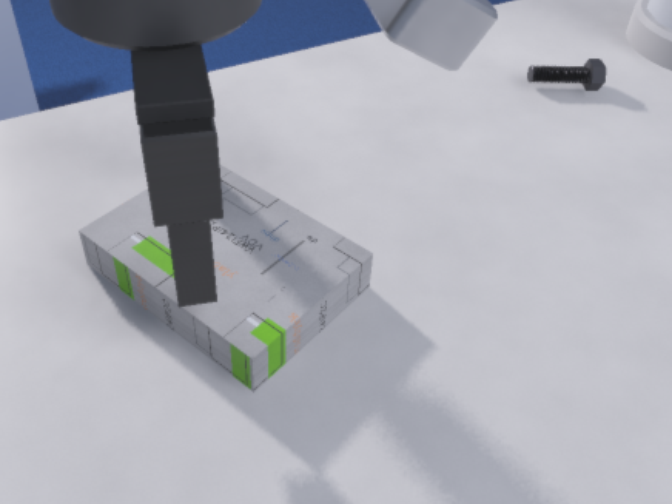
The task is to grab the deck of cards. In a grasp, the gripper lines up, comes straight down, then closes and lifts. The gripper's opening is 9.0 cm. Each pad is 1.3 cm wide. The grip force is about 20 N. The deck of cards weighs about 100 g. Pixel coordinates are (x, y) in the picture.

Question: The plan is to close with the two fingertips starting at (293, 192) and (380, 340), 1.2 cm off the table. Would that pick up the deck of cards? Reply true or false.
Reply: false
